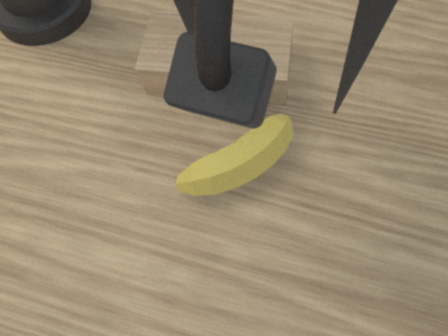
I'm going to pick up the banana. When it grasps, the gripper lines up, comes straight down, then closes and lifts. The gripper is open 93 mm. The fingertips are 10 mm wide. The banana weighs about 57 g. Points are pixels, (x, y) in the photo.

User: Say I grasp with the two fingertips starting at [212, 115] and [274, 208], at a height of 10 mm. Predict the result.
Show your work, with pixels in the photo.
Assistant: Way in: clear.
The fingers overlap it by 20 mm from their tips.
Width at the pads: 35 mm
Once gripped, the pads press on it head-on.
Weight: about 57 g
Center of mass: [241, 157], 3 mm horizontally from the middle of where it's gripped
The pads can hold that.
Answer: It's held firmly, and lifts cleanly.
